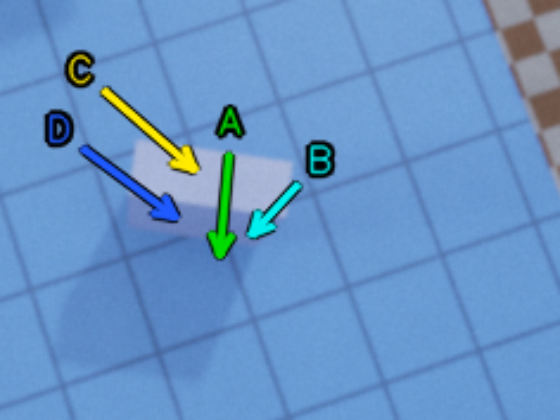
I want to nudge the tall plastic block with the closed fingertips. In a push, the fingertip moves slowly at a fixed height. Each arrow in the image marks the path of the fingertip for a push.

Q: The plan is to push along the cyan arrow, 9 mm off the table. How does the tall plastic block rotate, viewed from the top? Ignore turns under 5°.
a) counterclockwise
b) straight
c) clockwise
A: c
